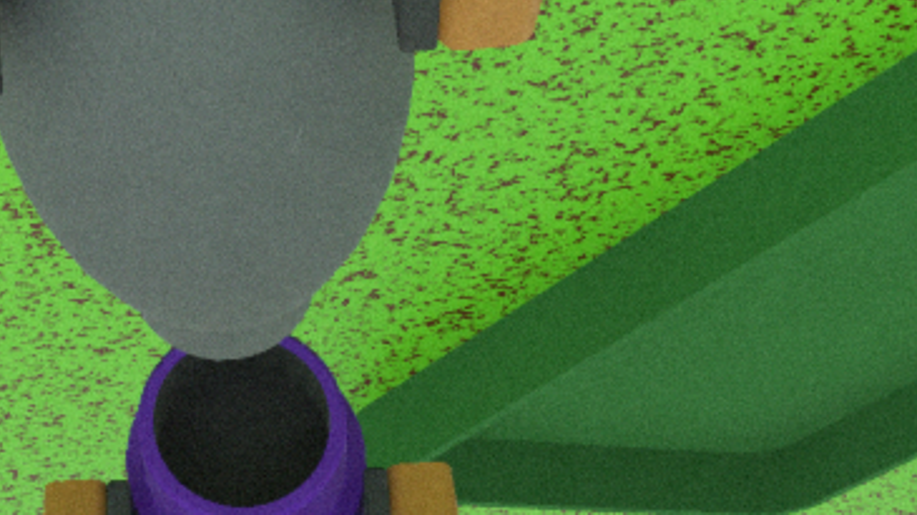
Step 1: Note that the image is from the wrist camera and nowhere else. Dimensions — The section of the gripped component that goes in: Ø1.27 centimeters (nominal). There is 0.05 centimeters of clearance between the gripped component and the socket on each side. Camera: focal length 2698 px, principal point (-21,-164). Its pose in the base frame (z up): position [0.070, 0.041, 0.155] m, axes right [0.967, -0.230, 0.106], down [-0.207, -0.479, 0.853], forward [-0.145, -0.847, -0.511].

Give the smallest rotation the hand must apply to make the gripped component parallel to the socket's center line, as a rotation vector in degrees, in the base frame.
[0, 0, 0]
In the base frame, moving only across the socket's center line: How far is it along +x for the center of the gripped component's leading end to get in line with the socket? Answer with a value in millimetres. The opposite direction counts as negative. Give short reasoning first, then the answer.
Move right ≈ 0.1 mm, along [0.99, -0.11, 0.05]
Move to the far side ≈ -0.2 mm, along [0.05, -0.02, -1.00]
x: 0.1 × 0.99 + -0.2 × 0.05 = 0.1 mm
=> 0.1
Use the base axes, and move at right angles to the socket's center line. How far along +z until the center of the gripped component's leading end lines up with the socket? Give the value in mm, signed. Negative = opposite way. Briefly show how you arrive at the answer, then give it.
Move right ≈ 0.1 mm, along [0.99, -0.11, 0.05]
Move to the far side ≈ -0.2 mm, along [0.05, -0.02, -1.00]
z: 0.1 × 0.05 + -0.2 × -1.0 = 0.2 mm
=> 0.2
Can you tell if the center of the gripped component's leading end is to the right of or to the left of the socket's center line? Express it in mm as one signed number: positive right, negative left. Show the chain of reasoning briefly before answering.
Tip at (222,273), socket at (241,420)
Gap along the axis ≈ 29.9 mm
Pushed straight in, it lands at (239,418)
Its miss has a component of 1.7 px left
Scale that way ≈ 13.02 px/mm
Offset = 1.7 / 13.02 = 0.1 mm
=> -0.1
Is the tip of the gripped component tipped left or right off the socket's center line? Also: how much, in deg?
0°
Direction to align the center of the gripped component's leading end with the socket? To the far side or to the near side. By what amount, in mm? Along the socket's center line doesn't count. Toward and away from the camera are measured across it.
0.2 mm to the near side
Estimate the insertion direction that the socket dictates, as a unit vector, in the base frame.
[-0.11, -0.99, 0.01]
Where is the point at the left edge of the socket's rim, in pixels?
(153,428)
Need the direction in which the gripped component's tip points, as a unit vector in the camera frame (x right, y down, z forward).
[0.12, 0.51, 0.85]
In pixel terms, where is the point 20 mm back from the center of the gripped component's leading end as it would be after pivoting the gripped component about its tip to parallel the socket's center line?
(209,152)
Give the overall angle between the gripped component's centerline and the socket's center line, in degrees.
0
